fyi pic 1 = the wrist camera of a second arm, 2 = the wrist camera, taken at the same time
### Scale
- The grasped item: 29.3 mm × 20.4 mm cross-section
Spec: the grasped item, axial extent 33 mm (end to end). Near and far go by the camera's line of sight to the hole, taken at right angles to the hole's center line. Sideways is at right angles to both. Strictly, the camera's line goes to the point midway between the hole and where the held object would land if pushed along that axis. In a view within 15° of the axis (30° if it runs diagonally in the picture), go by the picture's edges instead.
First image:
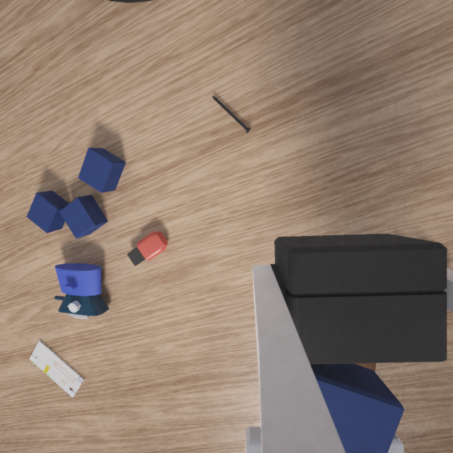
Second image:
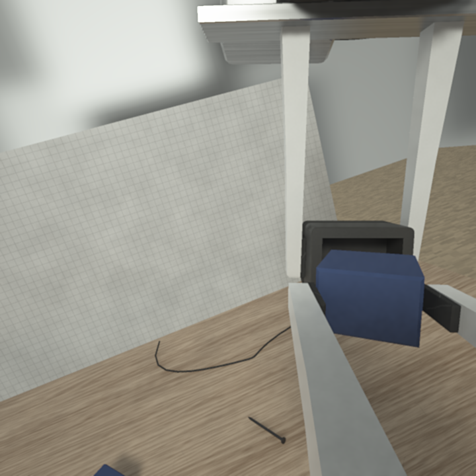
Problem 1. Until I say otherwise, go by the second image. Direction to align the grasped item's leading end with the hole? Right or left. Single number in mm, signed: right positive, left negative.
0

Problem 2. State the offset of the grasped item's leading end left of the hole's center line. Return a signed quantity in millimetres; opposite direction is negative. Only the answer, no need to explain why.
0

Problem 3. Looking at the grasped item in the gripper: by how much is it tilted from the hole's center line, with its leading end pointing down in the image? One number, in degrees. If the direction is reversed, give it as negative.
-1

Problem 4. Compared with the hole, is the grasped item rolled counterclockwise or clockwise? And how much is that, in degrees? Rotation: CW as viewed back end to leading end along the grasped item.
0°

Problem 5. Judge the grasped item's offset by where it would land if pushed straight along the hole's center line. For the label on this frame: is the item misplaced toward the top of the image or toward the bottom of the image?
Bottom

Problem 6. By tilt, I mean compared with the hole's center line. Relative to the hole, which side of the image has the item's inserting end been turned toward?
Right

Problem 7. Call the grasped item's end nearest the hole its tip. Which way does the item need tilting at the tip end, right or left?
Left
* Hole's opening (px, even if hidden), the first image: (348, 337)
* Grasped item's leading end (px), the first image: (346, 371)
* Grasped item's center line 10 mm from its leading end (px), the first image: (335, 399)
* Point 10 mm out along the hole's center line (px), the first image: (348, 368)
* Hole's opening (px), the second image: (361, 266)
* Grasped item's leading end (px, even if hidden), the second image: (370, 278)
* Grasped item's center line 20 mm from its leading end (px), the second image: (367, 293)
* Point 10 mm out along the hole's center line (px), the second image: (369, 272)
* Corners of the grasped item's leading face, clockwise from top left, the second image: (334, 251), (411, 257), (408, 306), (332, 296)
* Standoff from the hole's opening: 12 mm
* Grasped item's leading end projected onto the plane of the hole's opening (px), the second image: (360, 270)
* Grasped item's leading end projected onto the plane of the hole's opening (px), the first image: (345, 335)

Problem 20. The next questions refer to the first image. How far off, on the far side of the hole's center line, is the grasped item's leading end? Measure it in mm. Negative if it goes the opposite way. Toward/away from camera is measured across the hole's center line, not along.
1

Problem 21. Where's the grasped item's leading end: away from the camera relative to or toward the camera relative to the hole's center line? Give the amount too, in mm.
1 mm away
